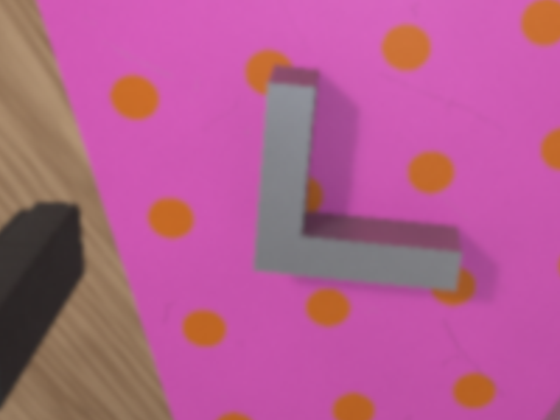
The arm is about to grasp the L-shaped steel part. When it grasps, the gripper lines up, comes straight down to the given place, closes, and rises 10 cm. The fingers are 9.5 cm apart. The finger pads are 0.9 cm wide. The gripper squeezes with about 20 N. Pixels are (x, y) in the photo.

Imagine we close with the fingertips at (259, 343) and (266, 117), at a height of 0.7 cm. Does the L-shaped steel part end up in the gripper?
No.
